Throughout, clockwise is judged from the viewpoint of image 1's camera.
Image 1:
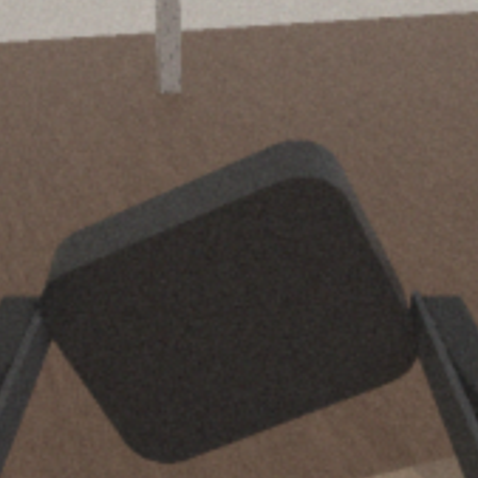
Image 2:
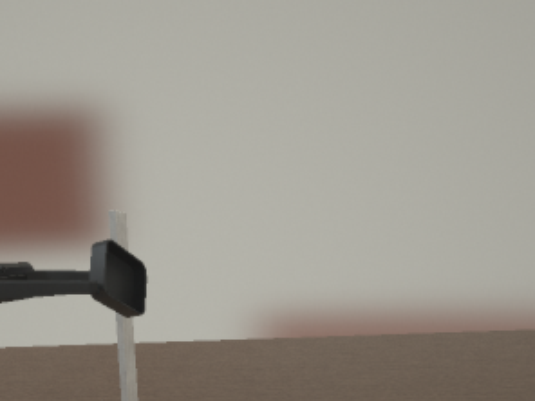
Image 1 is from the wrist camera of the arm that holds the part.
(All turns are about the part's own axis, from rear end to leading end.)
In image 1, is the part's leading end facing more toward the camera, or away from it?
away
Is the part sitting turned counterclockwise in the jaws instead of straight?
yes
